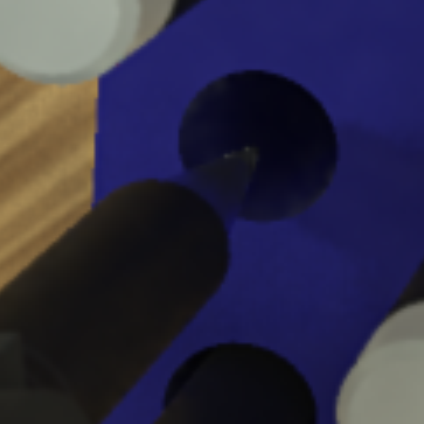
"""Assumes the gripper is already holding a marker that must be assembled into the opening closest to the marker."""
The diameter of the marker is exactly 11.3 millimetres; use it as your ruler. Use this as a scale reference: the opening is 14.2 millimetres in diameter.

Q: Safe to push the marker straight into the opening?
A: Yes. It's lined up and straight, so push it straight in.

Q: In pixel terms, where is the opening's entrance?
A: [258, 146]

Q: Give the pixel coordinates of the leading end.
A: [252, 152]

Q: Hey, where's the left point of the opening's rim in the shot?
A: [178, 147]

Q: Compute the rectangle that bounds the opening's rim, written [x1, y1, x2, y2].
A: [178, 70, 337, 222]

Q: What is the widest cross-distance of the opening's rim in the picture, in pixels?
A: 162 px

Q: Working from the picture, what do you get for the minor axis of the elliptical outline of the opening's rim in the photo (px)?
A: 148 px

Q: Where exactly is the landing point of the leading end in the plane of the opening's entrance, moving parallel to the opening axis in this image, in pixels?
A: [258, 146]
